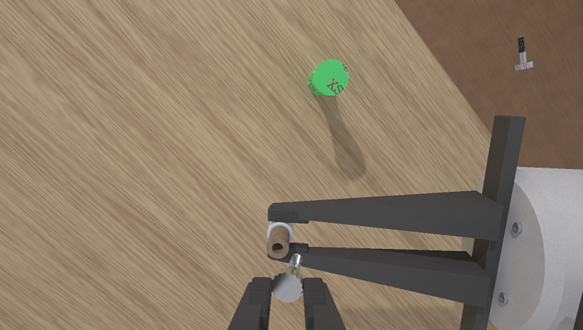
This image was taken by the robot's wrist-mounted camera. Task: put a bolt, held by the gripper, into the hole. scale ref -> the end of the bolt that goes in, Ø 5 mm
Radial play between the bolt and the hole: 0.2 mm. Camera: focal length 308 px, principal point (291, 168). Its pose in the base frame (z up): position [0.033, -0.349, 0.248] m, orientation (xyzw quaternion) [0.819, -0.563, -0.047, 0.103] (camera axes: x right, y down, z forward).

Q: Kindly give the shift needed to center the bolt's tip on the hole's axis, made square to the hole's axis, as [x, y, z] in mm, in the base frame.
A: [-3.3, 8.6, -0.8]

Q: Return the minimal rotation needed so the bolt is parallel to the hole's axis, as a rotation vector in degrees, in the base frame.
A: [8, 0, 0]

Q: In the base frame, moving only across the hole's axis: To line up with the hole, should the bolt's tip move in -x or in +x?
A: -x

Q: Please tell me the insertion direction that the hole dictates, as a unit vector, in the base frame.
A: [0.02, -0.08, -1.00]

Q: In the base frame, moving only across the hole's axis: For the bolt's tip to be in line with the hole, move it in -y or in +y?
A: +y

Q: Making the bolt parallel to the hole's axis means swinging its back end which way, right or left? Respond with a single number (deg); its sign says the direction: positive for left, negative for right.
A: -8

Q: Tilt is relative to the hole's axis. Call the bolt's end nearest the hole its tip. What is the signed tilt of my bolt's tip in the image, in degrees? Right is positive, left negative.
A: 8°

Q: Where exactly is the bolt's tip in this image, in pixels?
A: (296, 258)

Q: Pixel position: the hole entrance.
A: (277, 248)

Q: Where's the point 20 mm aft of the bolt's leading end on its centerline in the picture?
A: (288, 282)

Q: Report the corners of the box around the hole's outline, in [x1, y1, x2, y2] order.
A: [271, 243, 283, 253]

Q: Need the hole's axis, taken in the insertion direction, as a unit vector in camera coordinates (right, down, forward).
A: [0.04, -0.21, 0.98]

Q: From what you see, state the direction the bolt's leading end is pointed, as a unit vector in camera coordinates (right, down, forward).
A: [0.18, -0.16, 0.97]

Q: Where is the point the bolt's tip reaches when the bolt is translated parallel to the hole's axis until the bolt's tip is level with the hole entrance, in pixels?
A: (297, 248)
